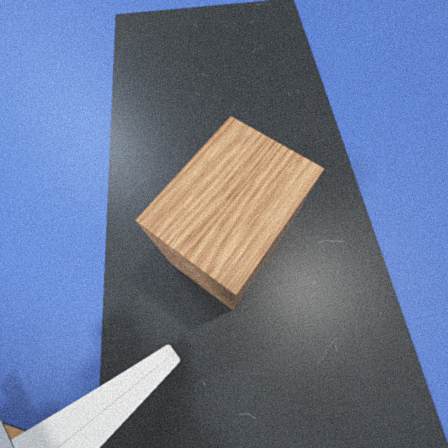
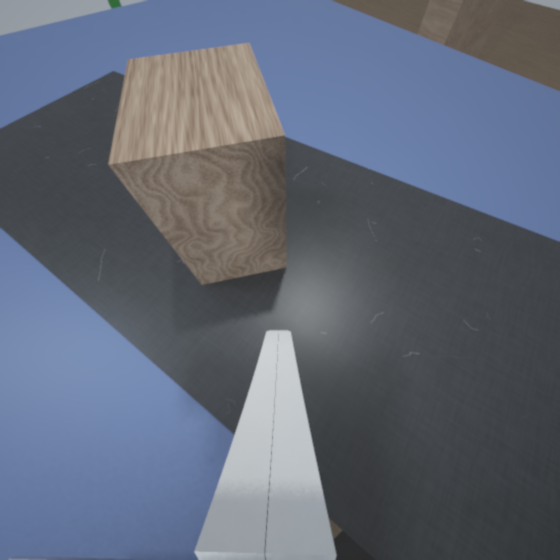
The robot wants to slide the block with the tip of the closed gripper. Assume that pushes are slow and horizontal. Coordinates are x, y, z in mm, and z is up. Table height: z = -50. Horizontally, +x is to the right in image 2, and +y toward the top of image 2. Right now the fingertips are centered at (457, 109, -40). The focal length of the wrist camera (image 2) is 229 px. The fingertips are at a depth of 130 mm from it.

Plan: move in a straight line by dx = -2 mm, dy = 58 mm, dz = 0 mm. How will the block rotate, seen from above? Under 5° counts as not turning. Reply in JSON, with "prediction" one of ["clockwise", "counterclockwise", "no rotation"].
{"prediction": "counterclockwise"}
